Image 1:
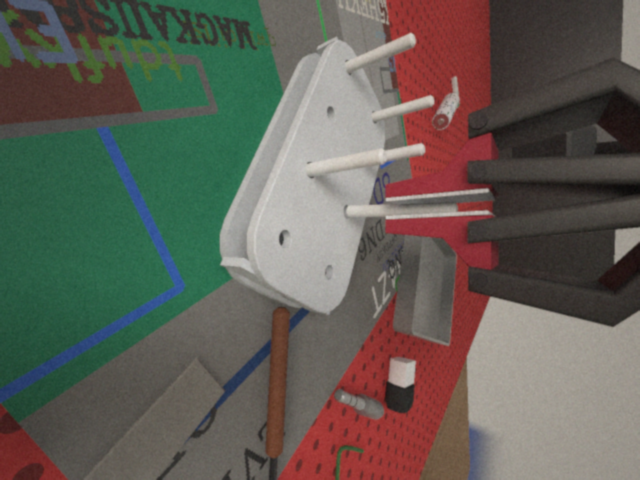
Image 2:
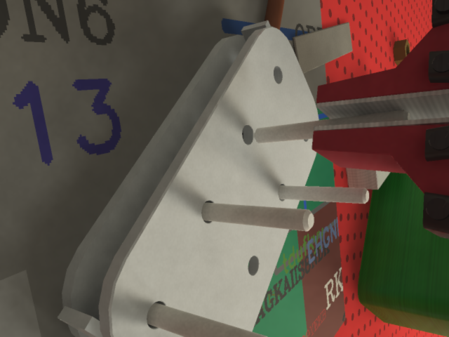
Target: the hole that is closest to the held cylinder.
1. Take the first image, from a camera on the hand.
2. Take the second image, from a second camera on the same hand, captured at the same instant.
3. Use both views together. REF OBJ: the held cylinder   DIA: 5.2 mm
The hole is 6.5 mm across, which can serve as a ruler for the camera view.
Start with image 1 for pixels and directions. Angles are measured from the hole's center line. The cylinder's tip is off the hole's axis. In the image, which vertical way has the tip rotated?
Up

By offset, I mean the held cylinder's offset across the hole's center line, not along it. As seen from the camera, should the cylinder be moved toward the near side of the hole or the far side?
far

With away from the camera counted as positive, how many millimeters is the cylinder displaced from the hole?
-2.4 mm

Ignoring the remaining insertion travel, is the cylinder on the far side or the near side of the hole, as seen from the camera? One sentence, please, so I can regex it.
It is on the near side.
